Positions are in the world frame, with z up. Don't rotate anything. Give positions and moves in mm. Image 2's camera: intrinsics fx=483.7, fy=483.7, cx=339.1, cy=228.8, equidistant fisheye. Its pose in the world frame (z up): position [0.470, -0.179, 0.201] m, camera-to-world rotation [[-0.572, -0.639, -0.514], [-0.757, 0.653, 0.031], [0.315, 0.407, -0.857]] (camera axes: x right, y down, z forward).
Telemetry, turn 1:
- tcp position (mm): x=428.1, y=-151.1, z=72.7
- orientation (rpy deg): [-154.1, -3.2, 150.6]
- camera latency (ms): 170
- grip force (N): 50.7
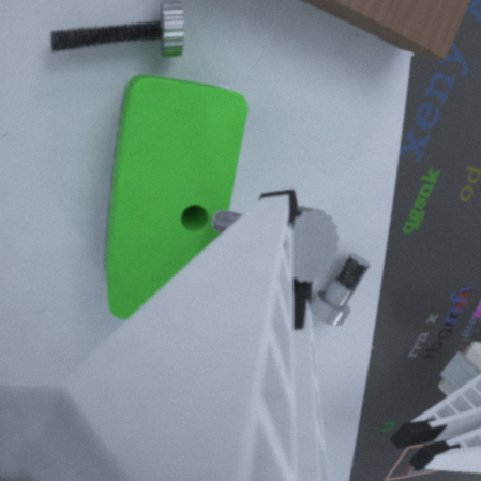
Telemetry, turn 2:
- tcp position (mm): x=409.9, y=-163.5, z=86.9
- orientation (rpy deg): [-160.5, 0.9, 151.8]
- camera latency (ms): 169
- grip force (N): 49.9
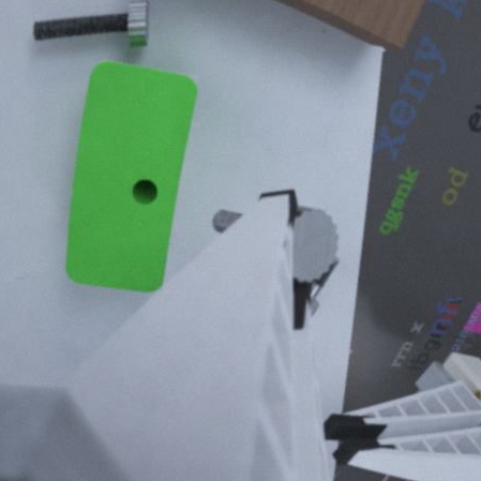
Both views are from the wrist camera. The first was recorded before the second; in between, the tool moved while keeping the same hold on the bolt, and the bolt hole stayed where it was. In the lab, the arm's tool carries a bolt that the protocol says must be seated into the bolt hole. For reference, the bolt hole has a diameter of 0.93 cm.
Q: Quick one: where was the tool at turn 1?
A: x=428.1, y=-151.1, z=72.7

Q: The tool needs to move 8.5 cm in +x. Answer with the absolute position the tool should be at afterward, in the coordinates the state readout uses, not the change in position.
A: x=494.9, y=-163.5, z=86.9
